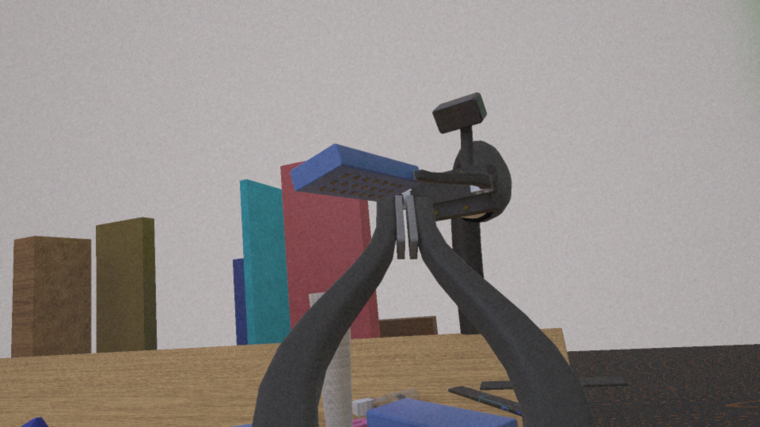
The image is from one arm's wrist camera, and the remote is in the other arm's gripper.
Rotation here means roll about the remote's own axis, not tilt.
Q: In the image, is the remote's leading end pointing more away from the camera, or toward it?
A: toward
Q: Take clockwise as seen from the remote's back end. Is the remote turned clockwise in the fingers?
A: yes
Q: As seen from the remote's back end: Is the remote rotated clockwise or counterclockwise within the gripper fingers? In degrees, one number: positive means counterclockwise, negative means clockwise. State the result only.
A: -13
